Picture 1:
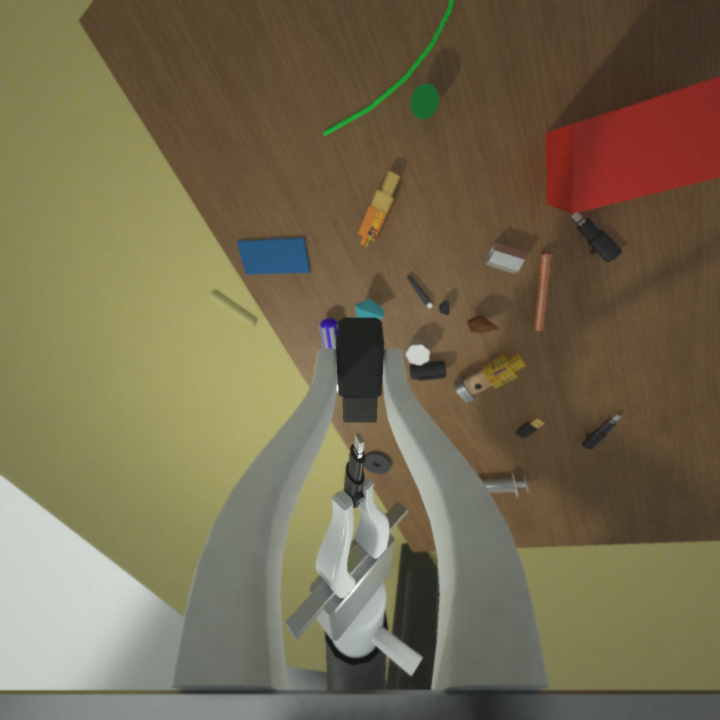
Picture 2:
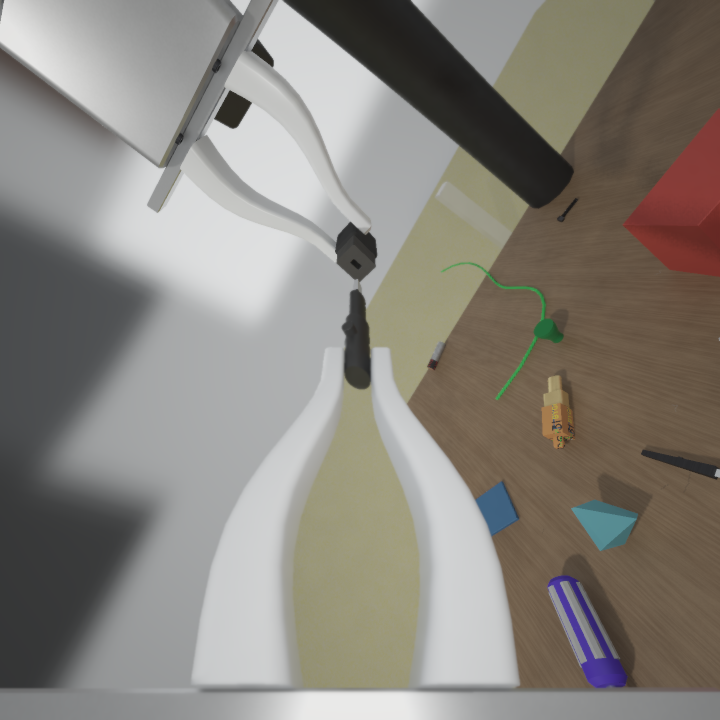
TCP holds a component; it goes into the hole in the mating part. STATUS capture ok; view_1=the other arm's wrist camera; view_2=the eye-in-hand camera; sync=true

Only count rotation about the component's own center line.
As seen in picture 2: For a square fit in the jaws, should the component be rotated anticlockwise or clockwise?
Clockwise
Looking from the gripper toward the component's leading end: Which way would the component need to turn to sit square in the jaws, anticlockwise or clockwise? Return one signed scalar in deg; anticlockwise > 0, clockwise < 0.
-22
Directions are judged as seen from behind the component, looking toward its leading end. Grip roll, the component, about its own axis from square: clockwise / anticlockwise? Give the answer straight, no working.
Anticlockwise
